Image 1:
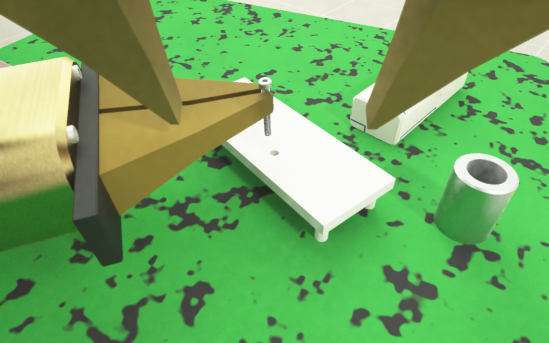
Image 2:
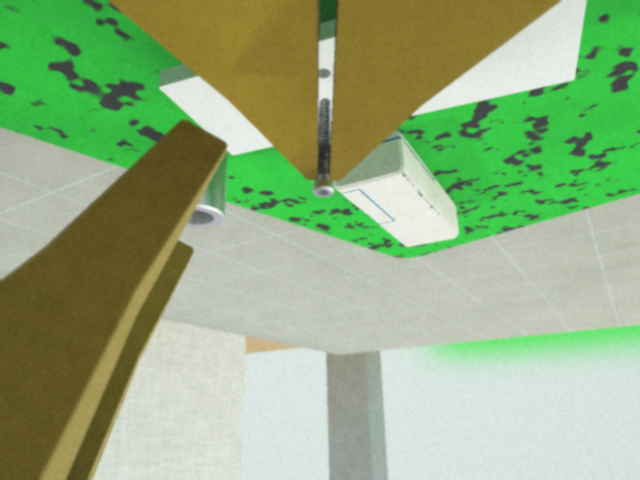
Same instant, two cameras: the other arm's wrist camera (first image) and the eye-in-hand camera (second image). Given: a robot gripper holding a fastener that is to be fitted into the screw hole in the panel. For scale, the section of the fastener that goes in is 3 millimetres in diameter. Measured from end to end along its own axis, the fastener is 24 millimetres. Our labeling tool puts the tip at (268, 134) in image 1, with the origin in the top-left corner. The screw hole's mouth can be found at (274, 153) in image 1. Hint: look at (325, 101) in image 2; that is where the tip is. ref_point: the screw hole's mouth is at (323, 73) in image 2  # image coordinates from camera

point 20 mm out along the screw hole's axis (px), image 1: (274, 112)
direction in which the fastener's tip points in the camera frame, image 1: [0.04, 0.69, 0.72]
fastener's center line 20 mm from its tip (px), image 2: (323, 175)
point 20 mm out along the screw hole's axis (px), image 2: (325, 144)
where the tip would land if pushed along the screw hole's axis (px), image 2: (324, 67)
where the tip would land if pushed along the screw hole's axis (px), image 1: (268, 153)
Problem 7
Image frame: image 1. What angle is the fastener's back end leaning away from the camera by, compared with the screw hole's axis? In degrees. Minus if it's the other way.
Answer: -3
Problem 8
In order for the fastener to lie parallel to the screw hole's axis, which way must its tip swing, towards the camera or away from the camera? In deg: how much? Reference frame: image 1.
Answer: towards, 3°
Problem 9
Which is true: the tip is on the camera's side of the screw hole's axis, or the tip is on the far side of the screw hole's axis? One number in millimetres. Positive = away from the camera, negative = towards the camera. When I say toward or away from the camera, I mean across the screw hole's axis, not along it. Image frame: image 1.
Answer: 0
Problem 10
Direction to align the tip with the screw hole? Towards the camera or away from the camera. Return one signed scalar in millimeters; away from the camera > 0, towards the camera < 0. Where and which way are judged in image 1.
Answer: 0
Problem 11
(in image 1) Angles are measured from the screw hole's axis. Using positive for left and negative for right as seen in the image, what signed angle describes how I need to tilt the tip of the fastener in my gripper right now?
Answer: 2°
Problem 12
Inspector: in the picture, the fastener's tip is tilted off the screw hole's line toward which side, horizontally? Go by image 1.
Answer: Right
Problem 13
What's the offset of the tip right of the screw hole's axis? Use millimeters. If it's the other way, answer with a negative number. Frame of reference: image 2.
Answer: 0
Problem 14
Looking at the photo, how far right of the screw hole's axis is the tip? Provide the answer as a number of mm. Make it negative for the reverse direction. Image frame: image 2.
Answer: 0
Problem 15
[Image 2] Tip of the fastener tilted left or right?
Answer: Right
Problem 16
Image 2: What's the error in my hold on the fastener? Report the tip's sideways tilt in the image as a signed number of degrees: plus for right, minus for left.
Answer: 3°
